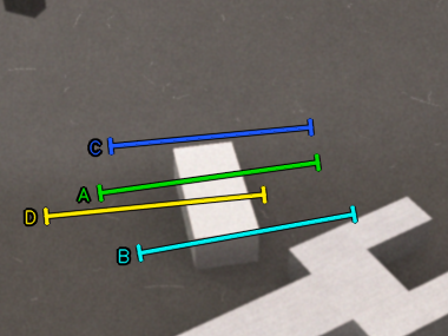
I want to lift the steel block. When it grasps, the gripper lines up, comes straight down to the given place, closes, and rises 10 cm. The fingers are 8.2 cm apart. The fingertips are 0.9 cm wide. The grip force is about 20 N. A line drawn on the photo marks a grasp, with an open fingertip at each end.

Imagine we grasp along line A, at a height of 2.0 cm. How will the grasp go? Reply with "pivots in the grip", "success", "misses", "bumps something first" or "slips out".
misses
